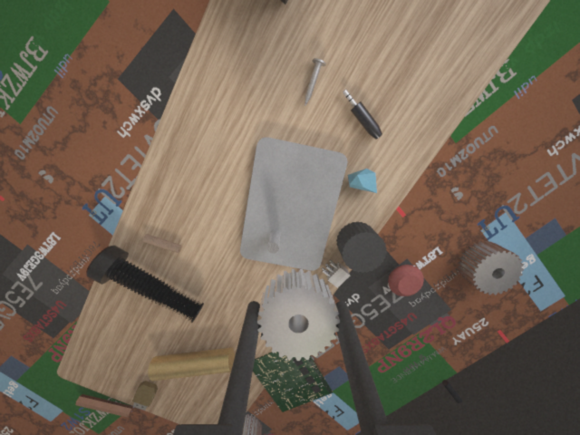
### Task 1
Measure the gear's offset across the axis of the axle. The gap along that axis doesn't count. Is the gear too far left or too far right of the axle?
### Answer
right

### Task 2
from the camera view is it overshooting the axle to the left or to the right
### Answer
to the right

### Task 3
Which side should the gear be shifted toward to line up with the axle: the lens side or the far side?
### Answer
the lens side

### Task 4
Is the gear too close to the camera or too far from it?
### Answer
Too far

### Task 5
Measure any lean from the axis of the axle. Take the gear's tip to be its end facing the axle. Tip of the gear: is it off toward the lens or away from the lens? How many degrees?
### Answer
Away from the lens, 7°

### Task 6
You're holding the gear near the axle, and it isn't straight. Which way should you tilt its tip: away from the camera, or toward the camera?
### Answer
toward
